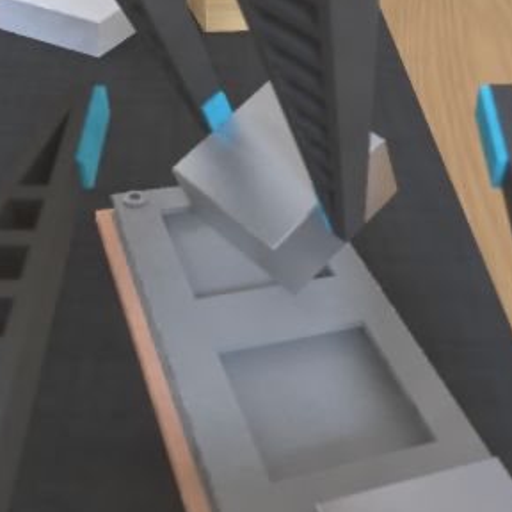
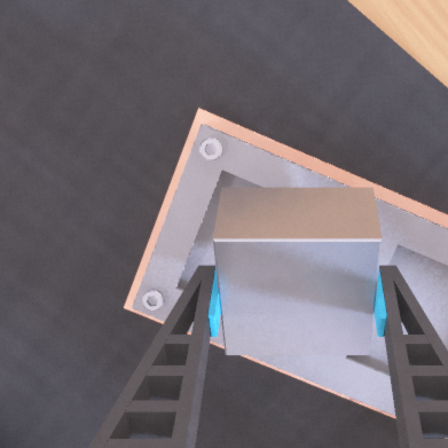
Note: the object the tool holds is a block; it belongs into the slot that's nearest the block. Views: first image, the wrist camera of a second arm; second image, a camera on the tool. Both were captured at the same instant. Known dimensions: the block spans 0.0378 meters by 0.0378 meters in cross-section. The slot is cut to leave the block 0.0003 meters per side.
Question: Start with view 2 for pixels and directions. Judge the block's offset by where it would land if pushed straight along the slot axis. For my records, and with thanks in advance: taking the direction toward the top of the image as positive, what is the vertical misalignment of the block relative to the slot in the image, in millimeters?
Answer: +5.6 mm
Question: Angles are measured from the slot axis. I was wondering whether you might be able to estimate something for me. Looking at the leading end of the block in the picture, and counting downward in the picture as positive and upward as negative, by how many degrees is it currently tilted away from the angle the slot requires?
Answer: -28°
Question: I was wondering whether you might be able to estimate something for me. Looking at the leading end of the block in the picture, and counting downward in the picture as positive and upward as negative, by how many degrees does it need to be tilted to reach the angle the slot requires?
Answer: +28°
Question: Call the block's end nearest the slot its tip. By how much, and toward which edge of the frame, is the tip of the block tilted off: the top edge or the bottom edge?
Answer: 28° toward the top edge
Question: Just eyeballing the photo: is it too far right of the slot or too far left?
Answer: It's too far right.
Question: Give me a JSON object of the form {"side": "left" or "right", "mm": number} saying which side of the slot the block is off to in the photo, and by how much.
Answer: {"side": "right", "mm": 12.0}
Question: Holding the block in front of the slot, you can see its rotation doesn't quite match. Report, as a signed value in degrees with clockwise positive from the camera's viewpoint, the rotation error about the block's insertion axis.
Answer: -22 degrees
